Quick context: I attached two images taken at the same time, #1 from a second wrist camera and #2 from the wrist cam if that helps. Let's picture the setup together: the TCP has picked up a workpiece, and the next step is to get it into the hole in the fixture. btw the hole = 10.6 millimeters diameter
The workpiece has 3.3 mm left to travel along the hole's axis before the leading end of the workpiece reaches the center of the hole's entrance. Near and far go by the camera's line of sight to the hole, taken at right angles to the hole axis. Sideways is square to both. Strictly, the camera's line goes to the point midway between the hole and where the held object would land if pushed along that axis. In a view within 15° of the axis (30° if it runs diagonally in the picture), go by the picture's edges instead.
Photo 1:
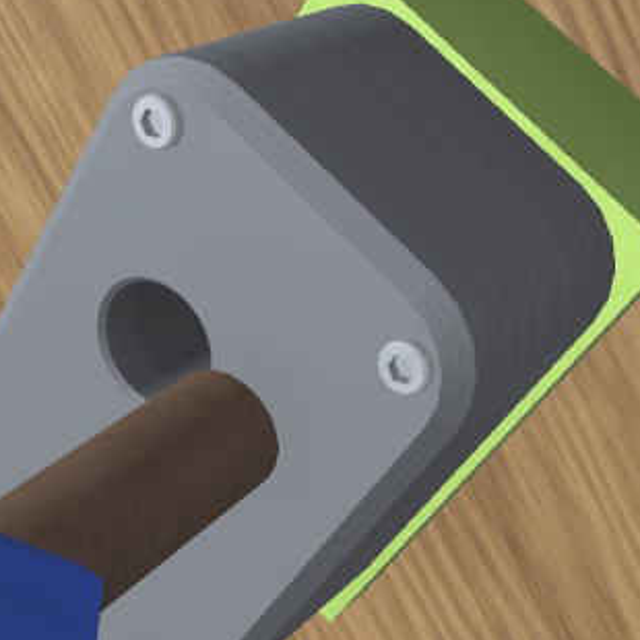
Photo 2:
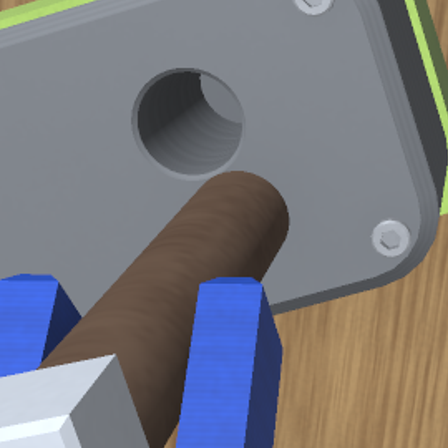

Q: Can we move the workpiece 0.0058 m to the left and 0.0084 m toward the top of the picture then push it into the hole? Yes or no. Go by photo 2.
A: No. Swing the workpiece's rear end 3 degrees toward the top of the picture, pivoting on its tip. Then make that move, and push it straight in.
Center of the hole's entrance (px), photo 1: (153, 347)
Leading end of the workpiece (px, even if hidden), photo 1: (230, 424)
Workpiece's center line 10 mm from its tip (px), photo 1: (148, 484)
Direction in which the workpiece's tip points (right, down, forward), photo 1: [0.53, -0.42, 0.73]
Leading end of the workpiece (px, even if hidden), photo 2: (242, 215)
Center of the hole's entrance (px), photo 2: (188, 124)
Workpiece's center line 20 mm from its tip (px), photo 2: (184, 294)
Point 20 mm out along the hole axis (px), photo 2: (126, 174)
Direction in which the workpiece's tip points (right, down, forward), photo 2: [0.07, -0.30, 0.95]
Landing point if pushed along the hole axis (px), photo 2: (249, 206)
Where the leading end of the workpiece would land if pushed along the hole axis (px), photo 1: (256, 408)
